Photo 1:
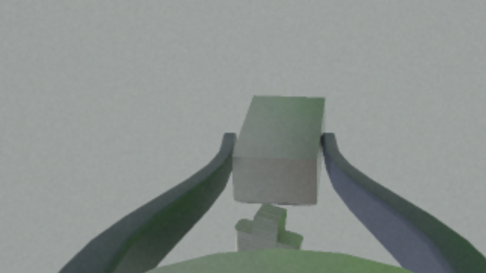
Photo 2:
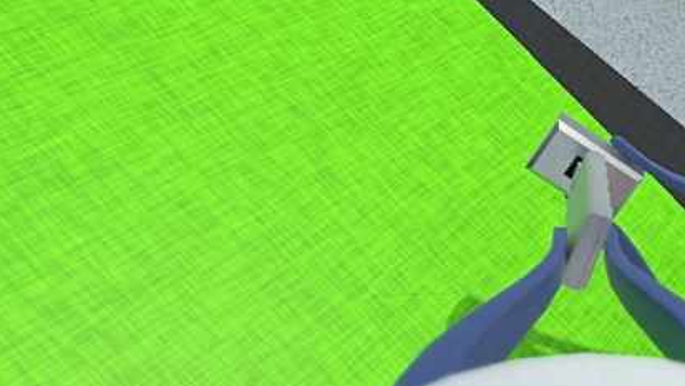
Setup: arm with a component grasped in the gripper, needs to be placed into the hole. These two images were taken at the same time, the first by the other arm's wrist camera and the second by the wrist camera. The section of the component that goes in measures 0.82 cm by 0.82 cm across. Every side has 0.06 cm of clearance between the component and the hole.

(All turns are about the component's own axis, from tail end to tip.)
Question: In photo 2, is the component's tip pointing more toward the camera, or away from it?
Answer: Away

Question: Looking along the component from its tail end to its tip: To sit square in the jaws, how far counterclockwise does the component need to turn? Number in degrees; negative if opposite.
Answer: +22

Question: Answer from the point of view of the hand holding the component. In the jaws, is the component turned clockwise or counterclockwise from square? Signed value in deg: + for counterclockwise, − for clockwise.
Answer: -22
